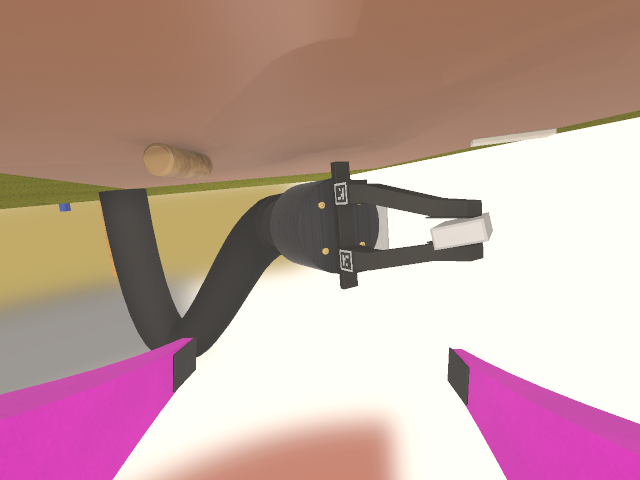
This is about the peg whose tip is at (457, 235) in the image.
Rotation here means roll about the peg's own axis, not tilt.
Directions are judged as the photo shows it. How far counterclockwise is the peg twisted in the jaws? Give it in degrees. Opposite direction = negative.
9.9
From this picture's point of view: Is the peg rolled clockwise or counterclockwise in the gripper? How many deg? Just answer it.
9.9 degrees counterclockwise
